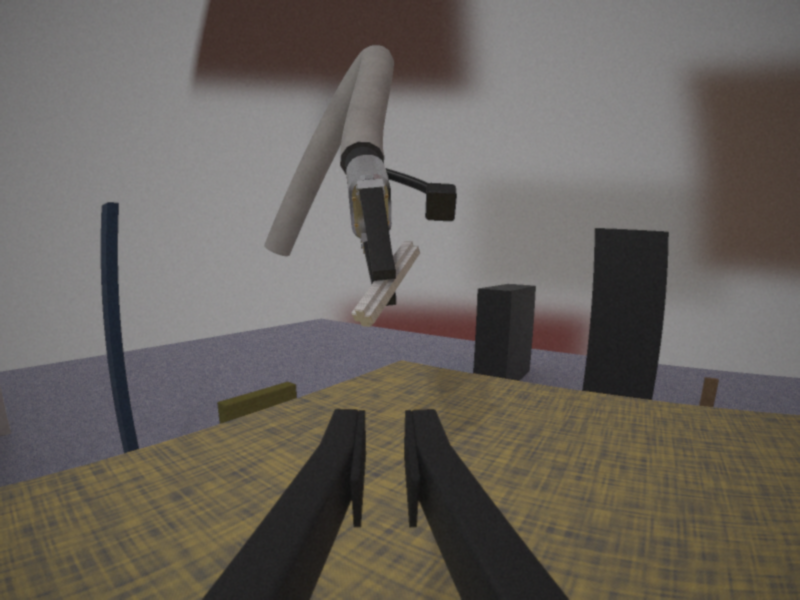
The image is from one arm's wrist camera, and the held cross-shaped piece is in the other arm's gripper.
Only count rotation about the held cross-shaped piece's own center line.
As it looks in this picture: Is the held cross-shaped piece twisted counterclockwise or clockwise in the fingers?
Counterclockwise
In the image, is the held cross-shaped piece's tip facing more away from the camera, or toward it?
Toward
